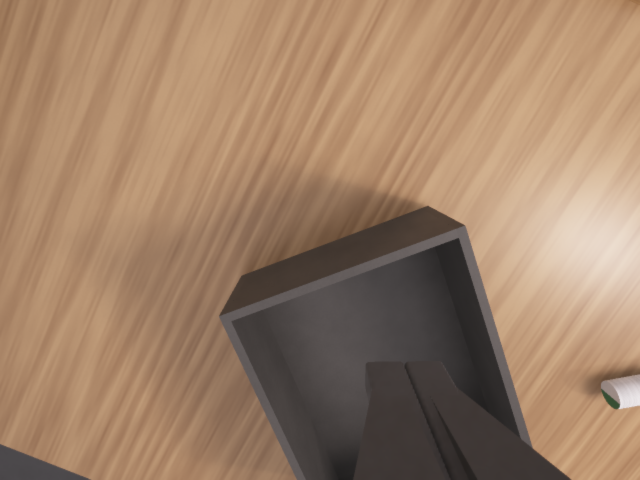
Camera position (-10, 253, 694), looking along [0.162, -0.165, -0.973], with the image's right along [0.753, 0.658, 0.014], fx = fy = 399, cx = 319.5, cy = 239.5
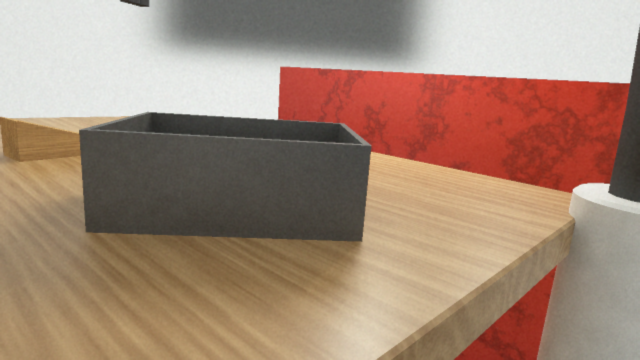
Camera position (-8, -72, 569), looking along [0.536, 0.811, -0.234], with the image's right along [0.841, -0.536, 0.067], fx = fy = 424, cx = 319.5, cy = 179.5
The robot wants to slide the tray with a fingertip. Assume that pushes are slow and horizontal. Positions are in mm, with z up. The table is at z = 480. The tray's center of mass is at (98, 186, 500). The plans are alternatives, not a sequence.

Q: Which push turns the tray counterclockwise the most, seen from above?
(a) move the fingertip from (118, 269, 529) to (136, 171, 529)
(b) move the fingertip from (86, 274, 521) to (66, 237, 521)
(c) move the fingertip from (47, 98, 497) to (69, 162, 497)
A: (b)

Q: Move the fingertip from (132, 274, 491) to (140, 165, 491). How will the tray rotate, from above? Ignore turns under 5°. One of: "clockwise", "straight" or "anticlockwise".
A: clockwise

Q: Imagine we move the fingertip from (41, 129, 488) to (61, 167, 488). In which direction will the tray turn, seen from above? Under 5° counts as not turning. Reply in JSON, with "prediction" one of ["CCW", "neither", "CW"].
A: {"prediction": "CW"}

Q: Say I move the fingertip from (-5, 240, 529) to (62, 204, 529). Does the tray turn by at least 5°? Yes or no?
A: No
